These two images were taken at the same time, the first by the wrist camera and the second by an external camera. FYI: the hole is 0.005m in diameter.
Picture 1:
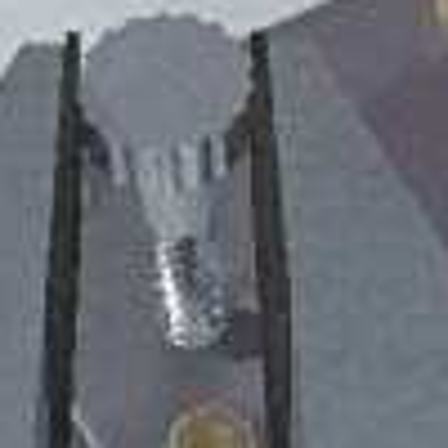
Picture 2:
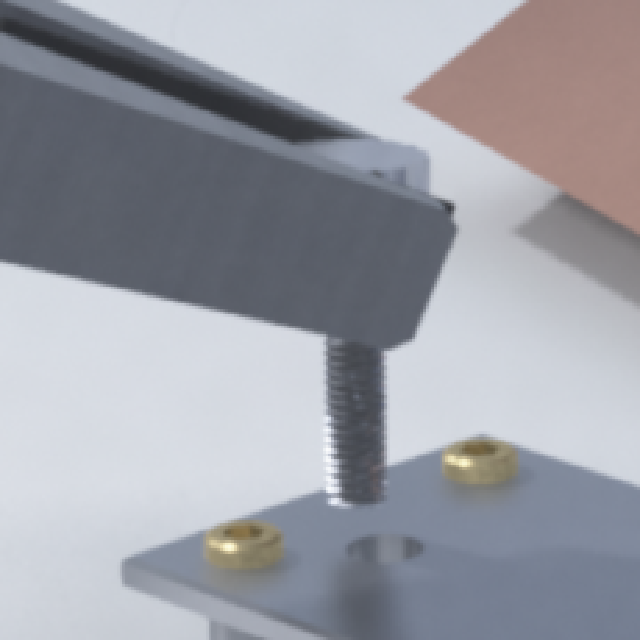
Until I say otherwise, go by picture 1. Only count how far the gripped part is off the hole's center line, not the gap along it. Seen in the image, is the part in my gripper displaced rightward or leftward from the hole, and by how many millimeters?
Leftward, 2.7 mm
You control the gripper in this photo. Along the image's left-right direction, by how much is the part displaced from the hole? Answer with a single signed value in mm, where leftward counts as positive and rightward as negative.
+2.7 mm
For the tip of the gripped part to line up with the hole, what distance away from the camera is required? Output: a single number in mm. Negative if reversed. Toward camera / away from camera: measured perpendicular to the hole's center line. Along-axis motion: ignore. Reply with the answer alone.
+1.1
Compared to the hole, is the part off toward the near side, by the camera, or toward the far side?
Toward the near side, 1.1 mm.
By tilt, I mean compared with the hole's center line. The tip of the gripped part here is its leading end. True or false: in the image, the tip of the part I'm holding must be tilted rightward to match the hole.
False
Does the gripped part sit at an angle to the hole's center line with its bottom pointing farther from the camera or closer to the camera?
closer
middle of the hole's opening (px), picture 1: (238, 326)
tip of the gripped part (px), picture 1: (193, 320)
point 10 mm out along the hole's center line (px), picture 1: (241, 233)
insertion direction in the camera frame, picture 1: [0.05, 0.65, 0.76]
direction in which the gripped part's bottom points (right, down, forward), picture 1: [0.12, 0.68, 0.73]
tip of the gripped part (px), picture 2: (356, 500)
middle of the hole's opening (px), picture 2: (384, 548)
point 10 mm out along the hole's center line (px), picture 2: (379, 399)
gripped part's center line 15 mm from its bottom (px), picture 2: (353, 270)
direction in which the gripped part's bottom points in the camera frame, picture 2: [-0.03, 0.94, 0.34]
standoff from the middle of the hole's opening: 2.4 mm
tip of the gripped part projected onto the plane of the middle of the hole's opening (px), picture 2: (358, 535)
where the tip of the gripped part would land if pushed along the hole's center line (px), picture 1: (192, 341)
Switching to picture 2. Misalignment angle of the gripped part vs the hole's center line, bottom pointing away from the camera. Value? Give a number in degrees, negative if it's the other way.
-4.6
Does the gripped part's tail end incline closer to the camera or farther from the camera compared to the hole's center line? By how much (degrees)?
4.6 deg farther
